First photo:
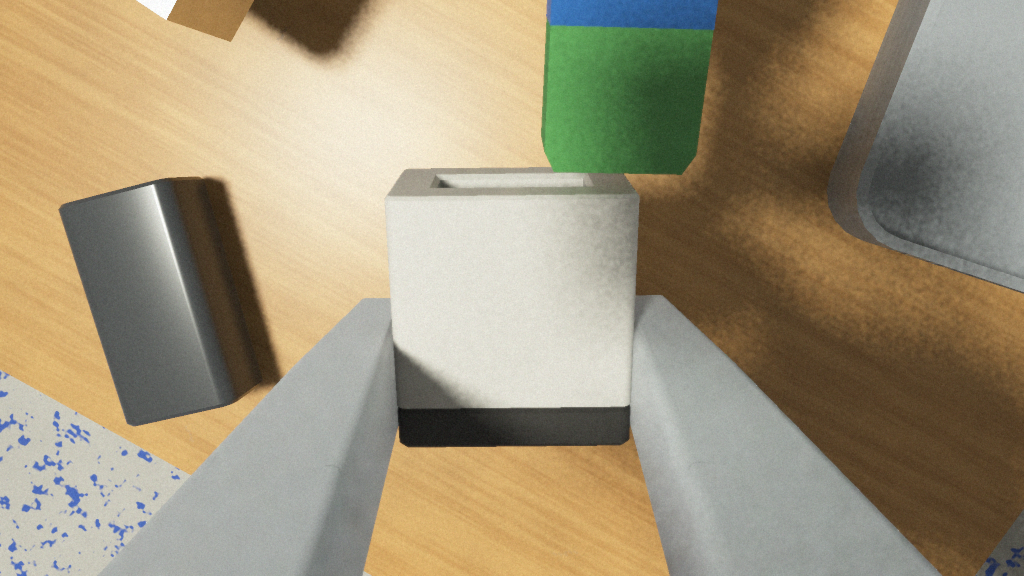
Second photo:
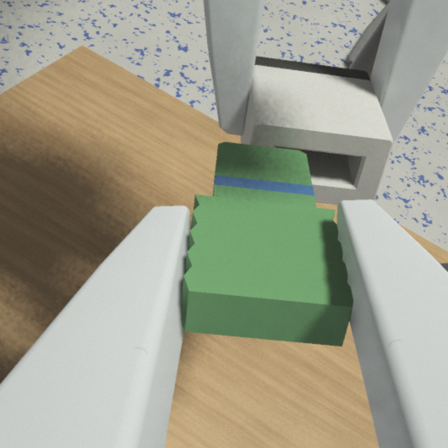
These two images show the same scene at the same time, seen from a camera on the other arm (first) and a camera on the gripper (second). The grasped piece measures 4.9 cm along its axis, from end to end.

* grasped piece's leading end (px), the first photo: (614, 165)
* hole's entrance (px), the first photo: (511, 180)
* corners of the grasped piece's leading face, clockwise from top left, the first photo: (550, 157), (671, 159), (681, 174), (553, 172)
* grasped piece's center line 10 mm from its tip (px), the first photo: (622, 75)
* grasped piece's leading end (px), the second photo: (259, 158)
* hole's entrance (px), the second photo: (316, 167)
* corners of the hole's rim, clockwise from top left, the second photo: (276, 147), (362, 158), (354, 186), (270, 177)
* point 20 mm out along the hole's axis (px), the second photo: (328, 232)
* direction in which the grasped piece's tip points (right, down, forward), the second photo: [-0.01, -0.48, 0.88]
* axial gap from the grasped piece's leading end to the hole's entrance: 1.8 mm
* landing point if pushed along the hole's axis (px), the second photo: (259, 153)
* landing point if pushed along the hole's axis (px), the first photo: (614, 182)
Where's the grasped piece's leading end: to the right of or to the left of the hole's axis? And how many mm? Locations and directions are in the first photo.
11.6 mm right
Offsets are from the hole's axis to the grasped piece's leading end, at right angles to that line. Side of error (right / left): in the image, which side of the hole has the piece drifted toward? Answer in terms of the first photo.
Right
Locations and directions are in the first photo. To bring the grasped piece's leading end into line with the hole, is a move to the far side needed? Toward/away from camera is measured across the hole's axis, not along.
yes
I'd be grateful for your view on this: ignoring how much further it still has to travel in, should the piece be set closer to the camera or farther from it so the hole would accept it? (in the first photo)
farther
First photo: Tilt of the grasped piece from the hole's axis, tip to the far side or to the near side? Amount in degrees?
8° to the far side
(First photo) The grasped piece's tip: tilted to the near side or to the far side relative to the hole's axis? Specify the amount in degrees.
8° to the far side
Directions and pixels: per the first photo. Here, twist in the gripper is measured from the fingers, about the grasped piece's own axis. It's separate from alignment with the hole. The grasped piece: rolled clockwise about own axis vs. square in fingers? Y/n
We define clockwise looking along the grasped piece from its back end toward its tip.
yes
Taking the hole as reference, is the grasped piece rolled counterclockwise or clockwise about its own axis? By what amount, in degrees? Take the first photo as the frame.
1° counterclockwise
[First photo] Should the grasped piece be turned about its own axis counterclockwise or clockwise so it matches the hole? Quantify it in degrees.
1° clockwise
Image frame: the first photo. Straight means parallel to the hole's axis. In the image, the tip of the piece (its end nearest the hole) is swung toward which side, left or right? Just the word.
left
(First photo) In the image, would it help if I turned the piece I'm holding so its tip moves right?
Yes
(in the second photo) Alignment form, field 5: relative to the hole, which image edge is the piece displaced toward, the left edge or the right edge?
Left edge
